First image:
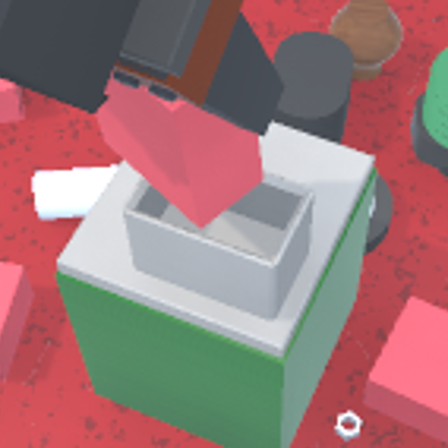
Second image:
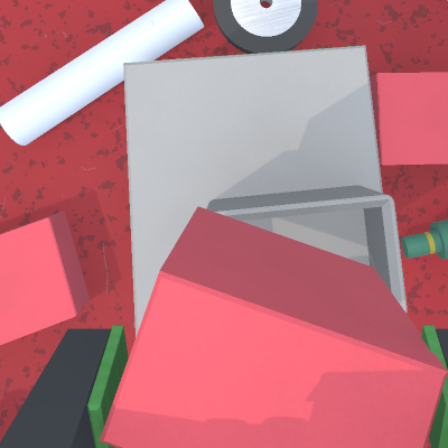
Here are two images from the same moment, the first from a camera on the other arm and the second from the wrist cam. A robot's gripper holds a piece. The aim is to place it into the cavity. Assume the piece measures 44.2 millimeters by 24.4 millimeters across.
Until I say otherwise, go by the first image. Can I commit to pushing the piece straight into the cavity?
Not yet. Swing the piece's tail end 4.5° right, pivoting on its leading end. Roll it 23.9° counterclockwise, as seen from its tail end. Move the piece 9.6 mm right and 4.6 mm closer to the camera. Then guide it straight in.
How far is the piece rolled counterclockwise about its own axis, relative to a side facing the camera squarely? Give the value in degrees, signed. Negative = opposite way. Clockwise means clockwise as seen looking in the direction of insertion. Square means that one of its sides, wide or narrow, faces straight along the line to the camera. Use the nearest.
29.3
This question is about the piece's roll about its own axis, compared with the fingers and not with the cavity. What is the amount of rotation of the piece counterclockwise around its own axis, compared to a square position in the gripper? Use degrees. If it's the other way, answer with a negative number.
-19.0
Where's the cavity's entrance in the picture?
(218, 198)
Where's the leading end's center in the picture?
(183, 162)
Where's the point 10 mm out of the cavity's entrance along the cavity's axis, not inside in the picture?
(217, 178)
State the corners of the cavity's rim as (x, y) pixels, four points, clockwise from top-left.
(171, 146), (302, 192), (269, 255), (133, 205)
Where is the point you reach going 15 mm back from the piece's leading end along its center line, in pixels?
(175, 130)
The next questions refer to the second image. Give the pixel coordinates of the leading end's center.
(268, 286)
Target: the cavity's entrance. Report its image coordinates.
(305, 266)
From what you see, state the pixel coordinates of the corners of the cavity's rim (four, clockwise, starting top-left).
(215, 224), (383, 207), (395, 307), (222, 328)
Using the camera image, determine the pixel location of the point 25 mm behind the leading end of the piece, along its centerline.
(271, 329)
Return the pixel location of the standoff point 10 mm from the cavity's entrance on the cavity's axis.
(311, 275)
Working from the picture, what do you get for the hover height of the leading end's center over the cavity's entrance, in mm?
13.3
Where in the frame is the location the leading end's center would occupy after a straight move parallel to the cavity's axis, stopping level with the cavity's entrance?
(265, 273)
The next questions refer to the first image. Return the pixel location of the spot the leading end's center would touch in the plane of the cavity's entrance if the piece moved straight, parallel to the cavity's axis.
(186, 189)
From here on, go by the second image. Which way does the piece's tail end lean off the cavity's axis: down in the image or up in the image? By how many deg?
3.7° down
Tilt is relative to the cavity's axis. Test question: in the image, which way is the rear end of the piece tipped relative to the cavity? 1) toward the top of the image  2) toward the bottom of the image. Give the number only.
2
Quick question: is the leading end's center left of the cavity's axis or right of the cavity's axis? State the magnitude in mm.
10.5 mm left
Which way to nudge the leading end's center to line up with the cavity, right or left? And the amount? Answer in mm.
10.5 mm right
